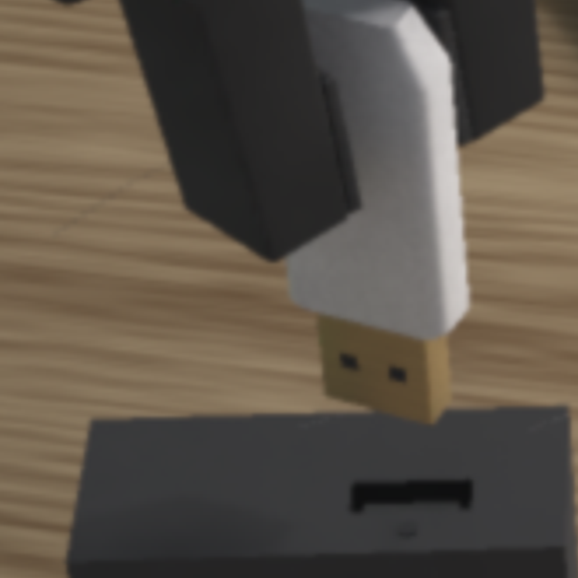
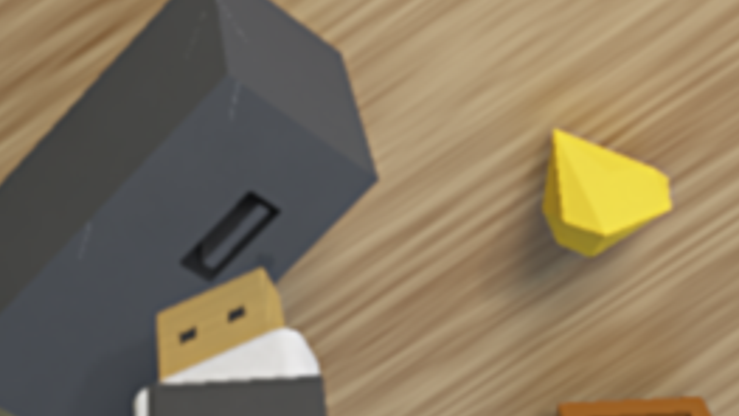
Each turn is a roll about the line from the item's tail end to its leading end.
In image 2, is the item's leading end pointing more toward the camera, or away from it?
Away

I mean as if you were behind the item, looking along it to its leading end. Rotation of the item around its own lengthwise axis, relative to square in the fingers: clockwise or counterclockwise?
Counterclockwise
